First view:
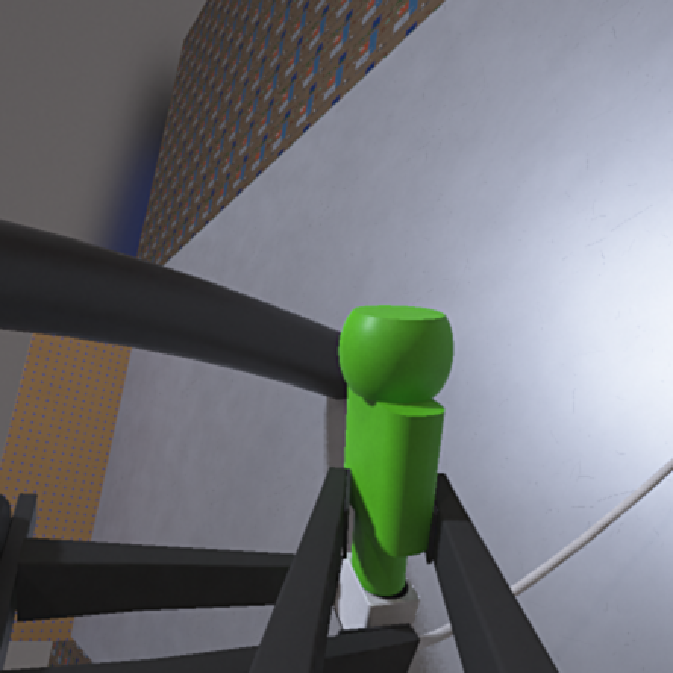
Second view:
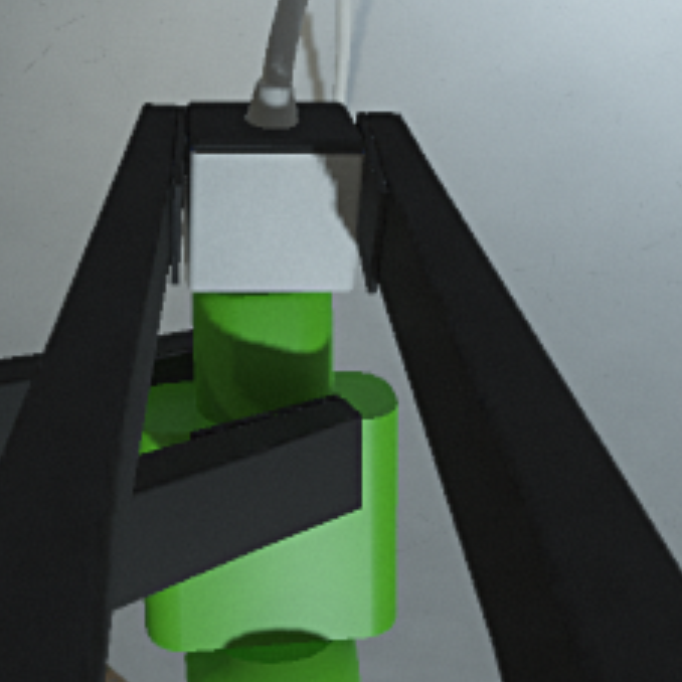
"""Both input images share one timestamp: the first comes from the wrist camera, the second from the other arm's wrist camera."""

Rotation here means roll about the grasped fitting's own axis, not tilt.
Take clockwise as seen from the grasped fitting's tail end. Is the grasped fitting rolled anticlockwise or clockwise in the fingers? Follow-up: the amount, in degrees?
anticlockwise, 18°
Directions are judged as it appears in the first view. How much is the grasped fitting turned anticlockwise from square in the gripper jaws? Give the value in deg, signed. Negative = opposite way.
18
